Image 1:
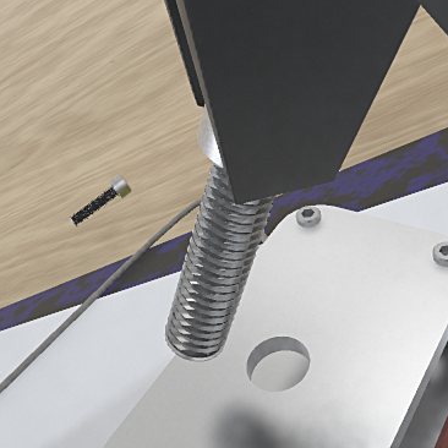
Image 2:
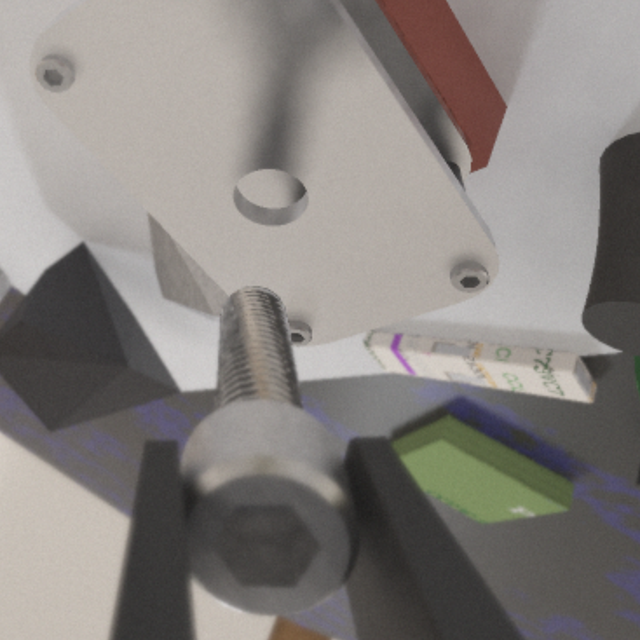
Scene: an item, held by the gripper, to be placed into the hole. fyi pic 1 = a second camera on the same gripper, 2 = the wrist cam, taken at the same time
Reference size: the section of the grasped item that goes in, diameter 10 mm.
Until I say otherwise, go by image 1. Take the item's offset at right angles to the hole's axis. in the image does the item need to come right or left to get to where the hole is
right
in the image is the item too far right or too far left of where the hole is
too far left
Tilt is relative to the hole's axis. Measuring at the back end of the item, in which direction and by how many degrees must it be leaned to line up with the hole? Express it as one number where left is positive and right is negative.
+27°
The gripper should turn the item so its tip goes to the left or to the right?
So the tip goes to the right.
